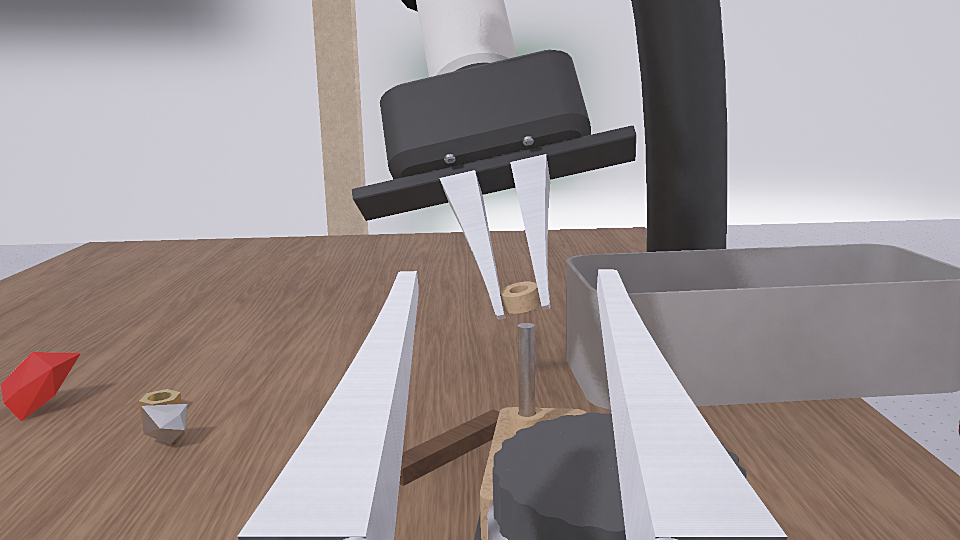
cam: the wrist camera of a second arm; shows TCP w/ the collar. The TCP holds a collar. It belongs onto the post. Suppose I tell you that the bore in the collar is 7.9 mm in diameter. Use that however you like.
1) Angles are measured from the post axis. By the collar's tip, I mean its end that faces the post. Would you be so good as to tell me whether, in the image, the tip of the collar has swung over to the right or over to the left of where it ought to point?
It has swung 11.3° over to the right.
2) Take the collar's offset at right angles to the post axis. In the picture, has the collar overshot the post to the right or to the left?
It has overshot to the left.
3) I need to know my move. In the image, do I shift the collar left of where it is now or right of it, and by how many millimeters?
Right of it, 1.4 mm
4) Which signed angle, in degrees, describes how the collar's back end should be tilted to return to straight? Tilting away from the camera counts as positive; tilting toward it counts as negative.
+6.3°
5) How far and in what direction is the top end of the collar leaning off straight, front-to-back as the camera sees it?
6.3° toward the camera
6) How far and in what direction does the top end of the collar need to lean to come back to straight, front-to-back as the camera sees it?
6.3° away from the camera
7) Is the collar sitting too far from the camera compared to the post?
No
